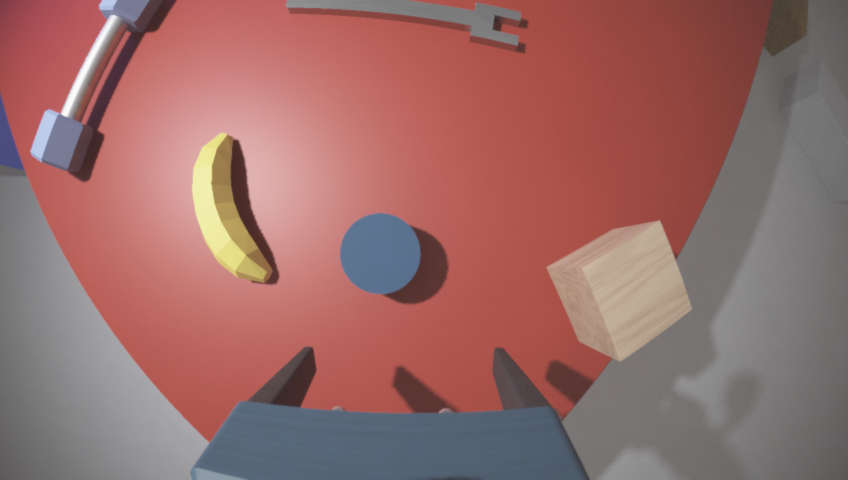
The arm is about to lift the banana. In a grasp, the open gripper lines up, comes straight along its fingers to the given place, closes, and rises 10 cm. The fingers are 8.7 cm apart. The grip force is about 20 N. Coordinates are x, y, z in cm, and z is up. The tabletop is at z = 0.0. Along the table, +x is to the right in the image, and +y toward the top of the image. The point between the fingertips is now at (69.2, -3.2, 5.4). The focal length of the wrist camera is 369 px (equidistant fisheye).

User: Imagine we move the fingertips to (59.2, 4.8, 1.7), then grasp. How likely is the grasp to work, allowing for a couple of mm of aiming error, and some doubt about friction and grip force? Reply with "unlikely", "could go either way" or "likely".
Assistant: could go either way
